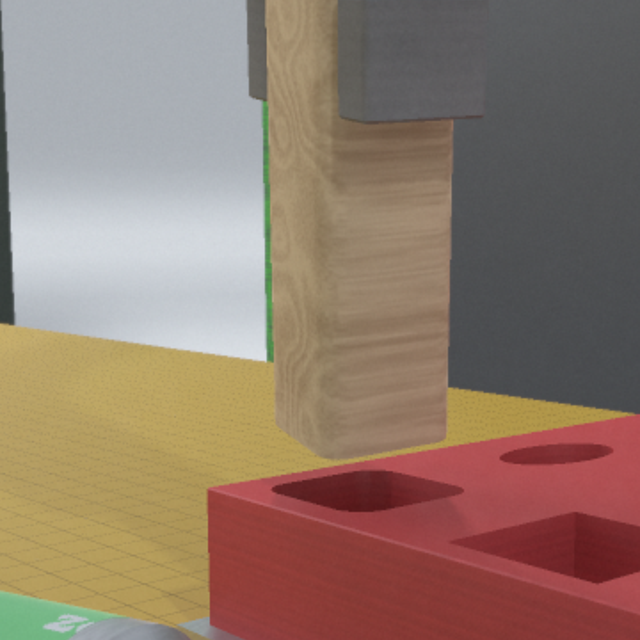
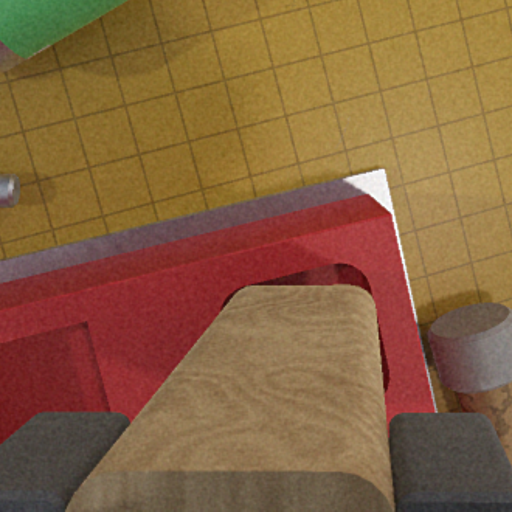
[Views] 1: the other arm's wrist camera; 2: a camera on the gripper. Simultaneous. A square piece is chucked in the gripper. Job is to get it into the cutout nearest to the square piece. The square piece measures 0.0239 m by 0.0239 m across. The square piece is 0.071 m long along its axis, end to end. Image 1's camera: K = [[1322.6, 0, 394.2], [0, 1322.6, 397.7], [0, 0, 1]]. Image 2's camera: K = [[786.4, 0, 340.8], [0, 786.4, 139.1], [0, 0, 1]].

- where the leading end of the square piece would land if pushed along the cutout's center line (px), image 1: (360, 492)
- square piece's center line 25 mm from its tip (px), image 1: (359, 286)
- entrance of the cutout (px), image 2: (305, 348)
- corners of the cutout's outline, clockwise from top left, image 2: (211, 294), (363, 255), (396, 400), (247, 441)
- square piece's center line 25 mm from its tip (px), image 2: (288, 412)
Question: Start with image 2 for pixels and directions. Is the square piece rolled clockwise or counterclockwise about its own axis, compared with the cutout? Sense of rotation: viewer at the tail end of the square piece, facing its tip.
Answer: clockwise
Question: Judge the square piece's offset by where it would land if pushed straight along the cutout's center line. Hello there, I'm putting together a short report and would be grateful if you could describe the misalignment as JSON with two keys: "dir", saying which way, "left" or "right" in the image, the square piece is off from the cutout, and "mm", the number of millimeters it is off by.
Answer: {"dir": "left", "mm": 0.9}
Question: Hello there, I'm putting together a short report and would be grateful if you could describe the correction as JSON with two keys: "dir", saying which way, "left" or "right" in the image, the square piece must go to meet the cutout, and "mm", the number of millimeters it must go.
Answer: {"dir": "right", "mm": 0.9}
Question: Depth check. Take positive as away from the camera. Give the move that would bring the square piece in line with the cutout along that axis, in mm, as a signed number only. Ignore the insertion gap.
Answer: +2.4
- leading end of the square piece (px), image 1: (359, 429)
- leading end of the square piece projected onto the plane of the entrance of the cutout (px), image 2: (297, 336)
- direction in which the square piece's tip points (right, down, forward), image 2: [0.02, 0.00, 1.00]
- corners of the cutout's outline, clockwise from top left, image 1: (257, 488), (375, 467), (478, 490), (357, 515)
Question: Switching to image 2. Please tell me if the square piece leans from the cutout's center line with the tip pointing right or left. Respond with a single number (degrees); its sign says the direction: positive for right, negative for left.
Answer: 8
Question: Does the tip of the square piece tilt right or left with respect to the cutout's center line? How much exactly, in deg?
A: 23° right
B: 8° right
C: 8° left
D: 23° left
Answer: B
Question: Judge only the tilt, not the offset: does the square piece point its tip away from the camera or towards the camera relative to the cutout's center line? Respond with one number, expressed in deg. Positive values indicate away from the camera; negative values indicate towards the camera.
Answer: 6
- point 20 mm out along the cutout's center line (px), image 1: (366, 375)
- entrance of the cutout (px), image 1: (367, 489)
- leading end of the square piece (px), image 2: (302, 358)
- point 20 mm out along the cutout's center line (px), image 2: (317, 392)
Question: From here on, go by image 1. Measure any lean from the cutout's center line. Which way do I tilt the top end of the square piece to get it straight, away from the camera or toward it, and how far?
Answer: Away from the camera, 10 degrees
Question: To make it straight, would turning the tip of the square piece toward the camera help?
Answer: Yes
